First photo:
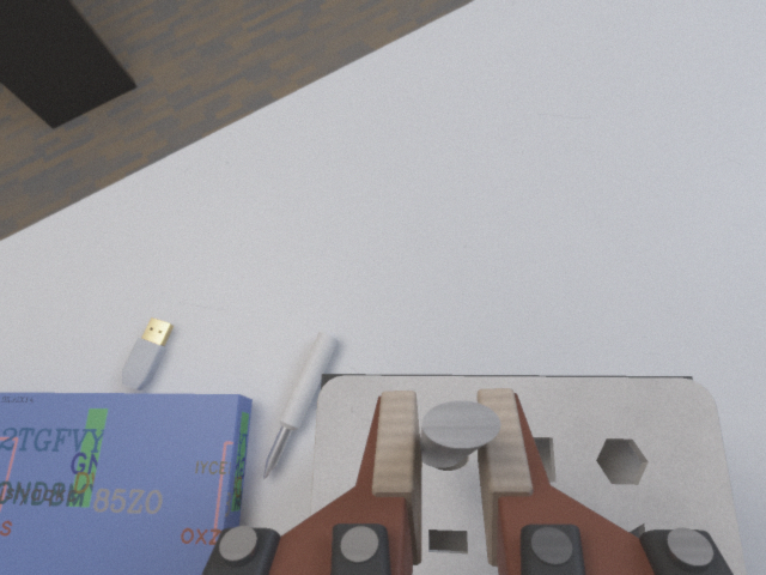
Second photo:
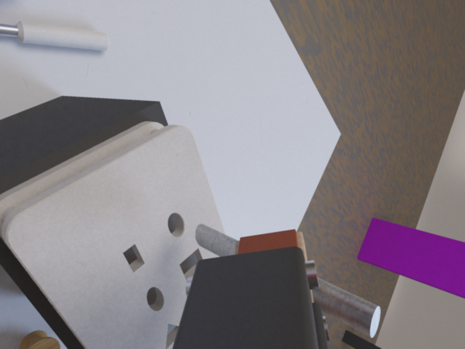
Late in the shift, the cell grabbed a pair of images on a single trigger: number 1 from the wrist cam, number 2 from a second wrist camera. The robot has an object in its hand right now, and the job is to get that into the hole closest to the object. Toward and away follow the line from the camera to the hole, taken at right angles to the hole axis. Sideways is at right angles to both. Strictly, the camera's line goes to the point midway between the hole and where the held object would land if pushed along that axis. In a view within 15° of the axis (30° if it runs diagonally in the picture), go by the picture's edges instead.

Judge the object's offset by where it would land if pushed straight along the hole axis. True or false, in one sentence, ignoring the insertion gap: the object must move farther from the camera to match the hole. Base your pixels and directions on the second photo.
True, it must move farther from the camera.
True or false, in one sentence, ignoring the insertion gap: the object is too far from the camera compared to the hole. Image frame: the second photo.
False, it is not too far from the camera.
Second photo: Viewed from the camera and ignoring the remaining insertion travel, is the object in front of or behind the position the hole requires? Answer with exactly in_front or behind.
in_front
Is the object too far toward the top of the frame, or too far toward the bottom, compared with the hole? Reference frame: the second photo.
Too far toward the top
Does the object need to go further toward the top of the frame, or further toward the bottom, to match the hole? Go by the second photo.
Further toward the bottom
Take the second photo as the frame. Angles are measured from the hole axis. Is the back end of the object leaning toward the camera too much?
No
